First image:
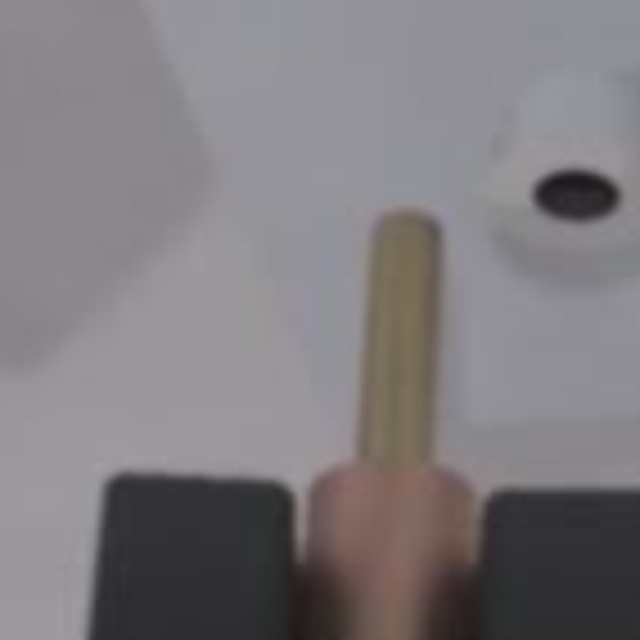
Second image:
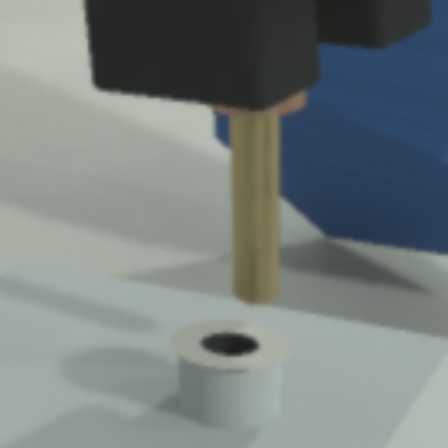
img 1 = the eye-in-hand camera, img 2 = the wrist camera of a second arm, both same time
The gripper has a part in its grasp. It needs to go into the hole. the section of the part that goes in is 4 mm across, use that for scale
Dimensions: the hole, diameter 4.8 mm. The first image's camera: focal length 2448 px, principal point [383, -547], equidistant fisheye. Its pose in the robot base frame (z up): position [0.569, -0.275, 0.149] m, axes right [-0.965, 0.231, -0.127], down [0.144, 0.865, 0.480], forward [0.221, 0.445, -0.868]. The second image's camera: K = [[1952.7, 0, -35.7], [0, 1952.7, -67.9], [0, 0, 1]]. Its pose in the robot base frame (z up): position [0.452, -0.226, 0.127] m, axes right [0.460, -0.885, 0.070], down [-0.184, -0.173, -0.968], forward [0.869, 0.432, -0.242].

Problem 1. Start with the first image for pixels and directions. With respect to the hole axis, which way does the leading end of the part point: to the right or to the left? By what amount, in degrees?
Left, 3°
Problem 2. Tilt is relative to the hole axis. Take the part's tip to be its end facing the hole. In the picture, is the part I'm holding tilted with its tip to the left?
Yes
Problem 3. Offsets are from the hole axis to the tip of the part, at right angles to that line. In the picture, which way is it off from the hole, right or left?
left
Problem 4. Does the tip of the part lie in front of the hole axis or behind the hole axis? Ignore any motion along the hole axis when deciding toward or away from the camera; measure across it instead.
Behind
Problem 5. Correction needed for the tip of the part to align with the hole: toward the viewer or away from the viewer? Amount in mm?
Toward, 4 mm
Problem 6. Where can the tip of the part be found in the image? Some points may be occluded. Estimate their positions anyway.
[408, 224]
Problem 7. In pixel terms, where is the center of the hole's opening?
[576, 195]
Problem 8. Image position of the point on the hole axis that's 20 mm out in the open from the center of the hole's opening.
[553, 510]
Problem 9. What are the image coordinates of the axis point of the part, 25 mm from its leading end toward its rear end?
[386, 622]
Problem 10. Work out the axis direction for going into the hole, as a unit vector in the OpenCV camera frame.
[0.11, -0.55, 0.83]
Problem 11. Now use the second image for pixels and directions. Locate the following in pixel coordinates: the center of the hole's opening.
[229, 344]
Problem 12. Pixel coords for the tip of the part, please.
[256, 299]
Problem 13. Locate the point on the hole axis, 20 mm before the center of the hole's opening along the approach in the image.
[235, 107]
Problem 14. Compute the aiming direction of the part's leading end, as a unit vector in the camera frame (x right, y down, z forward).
[0.05, 0.97, 0.25]
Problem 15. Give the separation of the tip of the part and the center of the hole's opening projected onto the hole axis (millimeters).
0 mm
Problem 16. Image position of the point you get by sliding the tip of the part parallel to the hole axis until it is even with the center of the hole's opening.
[256, 301]
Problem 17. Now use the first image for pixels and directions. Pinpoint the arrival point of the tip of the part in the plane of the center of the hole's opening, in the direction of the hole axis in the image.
[408, 220]
